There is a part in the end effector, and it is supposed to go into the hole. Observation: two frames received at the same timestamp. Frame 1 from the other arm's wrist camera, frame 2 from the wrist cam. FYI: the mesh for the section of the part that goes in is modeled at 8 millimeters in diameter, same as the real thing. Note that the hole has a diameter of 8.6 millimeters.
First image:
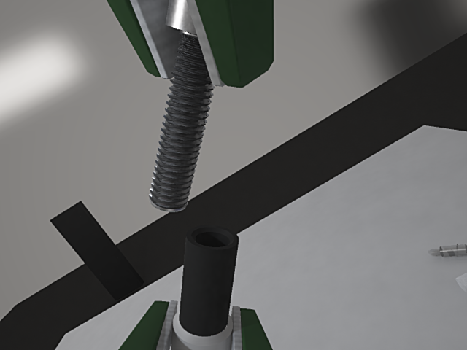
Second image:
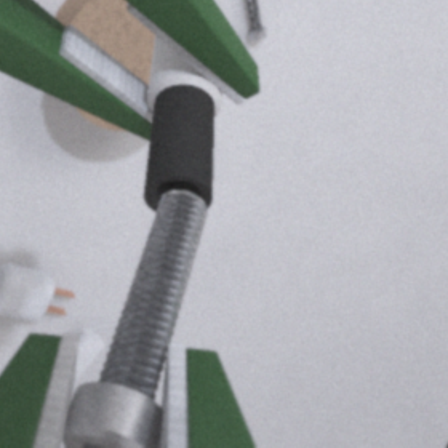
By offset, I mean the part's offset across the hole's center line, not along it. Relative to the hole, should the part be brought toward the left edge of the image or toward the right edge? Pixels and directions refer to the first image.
It should be brought toward the right edge.

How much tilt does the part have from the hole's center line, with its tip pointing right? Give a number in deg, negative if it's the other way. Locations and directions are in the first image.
-8

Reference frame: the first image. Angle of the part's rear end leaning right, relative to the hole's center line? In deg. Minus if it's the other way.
8

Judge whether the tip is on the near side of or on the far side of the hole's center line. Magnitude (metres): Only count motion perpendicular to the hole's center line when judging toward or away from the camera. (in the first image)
near side, 0.0084 m

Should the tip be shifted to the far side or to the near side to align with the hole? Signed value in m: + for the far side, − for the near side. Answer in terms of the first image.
0.0084

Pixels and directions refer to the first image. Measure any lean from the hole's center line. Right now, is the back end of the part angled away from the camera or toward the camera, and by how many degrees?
Toward the camera, 9 degrees
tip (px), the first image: x=167, y=202
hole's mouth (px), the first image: x=212, y=236
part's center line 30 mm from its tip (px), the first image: x=199, y=50
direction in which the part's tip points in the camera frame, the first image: [-0.26, 0.88, 0.39]
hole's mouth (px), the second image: x=177, y=197
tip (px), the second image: x=184, y=205
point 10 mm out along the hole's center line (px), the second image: x=174, y=244
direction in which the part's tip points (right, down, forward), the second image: [0.24, -0.64, 0.73]
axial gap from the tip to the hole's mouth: 0.0113 m
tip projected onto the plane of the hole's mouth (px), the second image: x=187, y=151
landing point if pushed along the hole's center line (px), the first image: x=164, y=251
